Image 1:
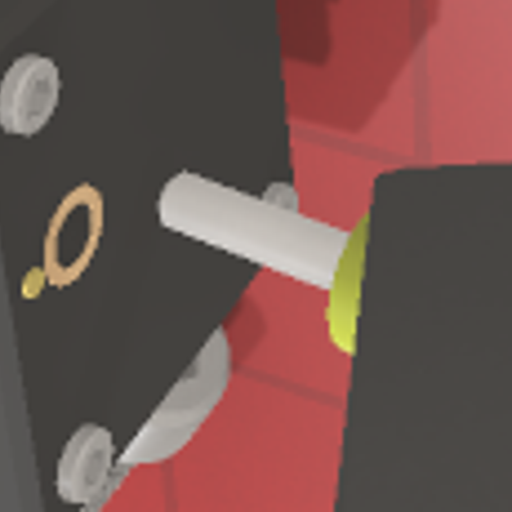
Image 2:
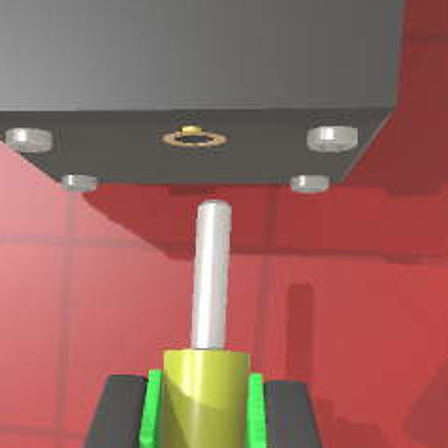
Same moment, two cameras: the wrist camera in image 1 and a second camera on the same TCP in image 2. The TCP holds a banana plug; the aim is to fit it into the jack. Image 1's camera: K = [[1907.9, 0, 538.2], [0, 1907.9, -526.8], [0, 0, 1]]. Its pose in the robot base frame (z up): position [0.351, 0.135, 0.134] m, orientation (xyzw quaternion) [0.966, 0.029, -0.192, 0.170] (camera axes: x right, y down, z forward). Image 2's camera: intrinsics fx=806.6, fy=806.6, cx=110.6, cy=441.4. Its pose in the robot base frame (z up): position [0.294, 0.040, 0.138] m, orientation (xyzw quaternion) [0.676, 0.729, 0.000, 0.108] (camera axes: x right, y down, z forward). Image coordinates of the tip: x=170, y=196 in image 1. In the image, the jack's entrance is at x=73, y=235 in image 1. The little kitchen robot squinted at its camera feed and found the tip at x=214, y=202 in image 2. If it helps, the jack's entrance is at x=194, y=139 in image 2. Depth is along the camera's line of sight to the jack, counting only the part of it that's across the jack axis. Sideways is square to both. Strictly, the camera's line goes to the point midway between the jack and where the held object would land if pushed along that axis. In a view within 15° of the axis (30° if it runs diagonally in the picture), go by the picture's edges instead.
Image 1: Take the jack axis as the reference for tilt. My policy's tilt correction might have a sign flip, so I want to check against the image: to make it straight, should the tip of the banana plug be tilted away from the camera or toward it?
The tip should be tilted toward the camera.
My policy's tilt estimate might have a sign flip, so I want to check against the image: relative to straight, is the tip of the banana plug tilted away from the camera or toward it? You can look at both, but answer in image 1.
The tip is tilted away from the camera.
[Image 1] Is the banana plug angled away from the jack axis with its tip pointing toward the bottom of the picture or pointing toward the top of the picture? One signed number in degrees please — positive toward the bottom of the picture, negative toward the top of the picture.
-5
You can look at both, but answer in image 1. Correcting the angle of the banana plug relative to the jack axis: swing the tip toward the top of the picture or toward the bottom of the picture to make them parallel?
down
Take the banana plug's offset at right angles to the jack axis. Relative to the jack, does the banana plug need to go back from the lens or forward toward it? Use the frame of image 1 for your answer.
Forward toward the lens, 1 mm.
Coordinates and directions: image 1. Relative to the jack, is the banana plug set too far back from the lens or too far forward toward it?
Too far back from the lens, 1 mm.
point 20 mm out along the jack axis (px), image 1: x=307, y=302
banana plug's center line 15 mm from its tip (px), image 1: x=335, y=260
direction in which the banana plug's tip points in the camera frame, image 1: [-0.87, -0.12, 0.47]
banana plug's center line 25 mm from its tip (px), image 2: x=204, y=411
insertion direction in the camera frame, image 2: [0.03, -0.99, -0.15]
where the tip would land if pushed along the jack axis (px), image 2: x=217, y=145
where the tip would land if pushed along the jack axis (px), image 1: x=97, y=177
